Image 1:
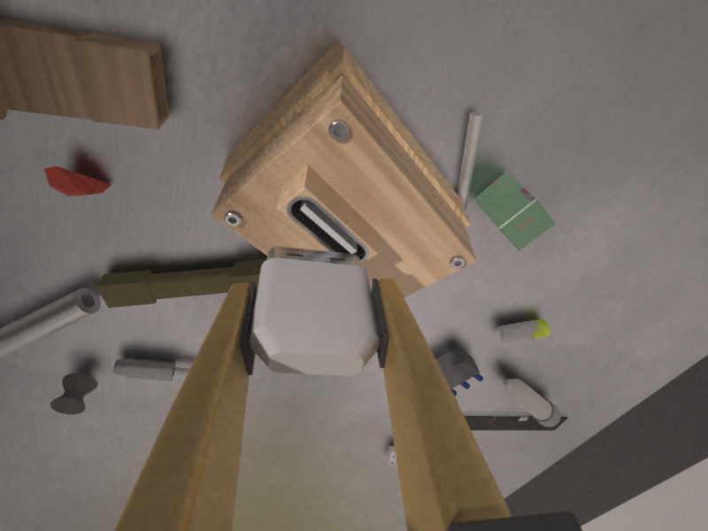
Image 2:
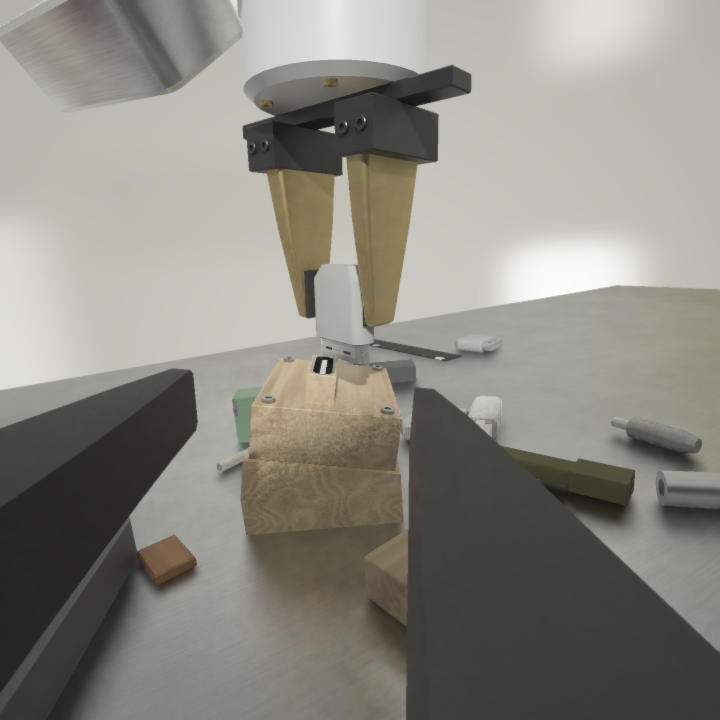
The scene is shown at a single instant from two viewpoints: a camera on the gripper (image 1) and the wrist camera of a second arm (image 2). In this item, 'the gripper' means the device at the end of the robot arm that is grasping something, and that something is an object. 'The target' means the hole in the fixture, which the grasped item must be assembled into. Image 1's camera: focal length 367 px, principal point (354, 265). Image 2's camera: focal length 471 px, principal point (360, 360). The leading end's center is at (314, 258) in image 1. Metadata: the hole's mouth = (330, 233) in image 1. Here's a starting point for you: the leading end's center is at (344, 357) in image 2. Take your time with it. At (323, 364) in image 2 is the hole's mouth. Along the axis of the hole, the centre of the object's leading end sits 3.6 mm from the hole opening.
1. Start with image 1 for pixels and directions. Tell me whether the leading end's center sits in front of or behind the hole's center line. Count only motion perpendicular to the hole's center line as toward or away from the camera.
Behind

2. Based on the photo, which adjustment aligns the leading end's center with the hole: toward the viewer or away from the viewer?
Toward

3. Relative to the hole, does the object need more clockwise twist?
Yes.

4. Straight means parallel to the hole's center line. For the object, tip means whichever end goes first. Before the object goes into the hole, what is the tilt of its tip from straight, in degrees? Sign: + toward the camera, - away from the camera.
-6°

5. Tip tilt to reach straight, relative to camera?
6° toward the camera.

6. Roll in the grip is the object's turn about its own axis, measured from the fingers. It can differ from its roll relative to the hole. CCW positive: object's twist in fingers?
-9°

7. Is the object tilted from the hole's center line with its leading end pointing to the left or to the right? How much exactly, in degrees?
Left, 5°

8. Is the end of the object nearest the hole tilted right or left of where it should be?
left
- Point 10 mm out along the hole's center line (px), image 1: (328, 255)
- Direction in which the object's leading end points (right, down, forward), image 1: [-0.09, -0.64, 0.76]
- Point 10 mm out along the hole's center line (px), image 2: (325, 342)
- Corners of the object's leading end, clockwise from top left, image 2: (318, 353), (331, 350), (372, 361), (359, 364)
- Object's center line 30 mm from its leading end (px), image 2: (342, 288)
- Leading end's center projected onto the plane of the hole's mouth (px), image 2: (343, 365)
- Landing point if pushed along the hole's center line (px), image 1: (315, 251)
